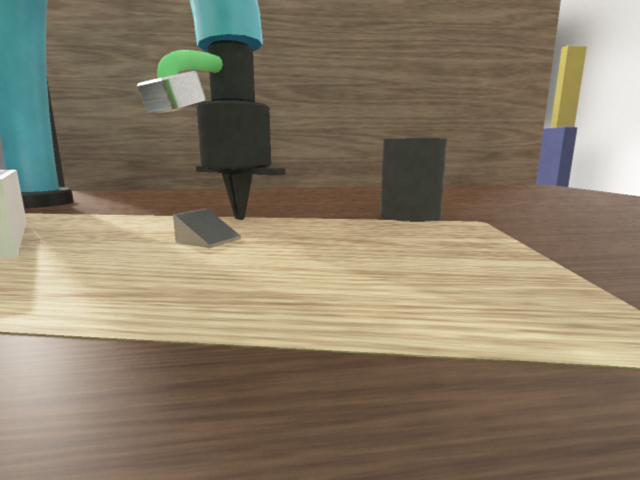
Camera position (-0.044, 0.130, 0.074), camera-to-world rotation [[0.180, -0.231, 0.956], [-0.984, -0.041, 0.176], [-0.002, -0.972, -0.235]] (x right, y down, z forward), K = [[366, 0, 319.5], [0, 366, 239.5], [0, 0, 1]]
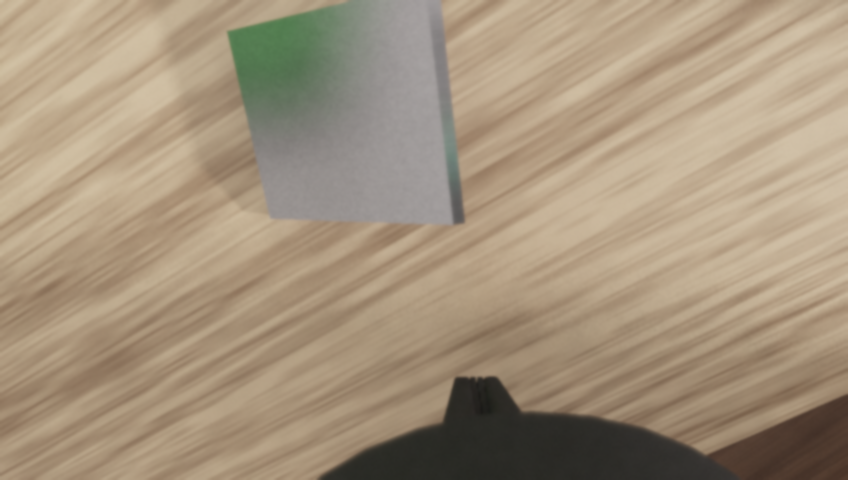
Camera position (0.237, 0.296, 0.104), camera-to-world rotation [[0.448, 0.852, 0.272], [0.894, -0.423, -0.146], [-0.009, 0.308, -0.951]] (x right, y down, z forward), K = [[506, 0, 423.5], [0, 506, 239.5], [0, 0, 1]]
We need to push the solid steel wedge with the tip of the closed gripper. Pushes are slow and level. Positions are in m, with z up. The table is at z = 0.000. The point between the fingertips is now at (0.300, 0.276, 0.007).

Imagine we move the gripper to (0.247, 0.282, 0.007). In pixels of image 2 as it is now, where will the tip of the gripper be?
(391, 160)

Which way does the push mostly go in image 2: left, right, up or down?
up

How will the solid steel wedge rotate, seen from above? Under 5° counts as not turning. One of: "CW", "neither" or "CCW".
neither
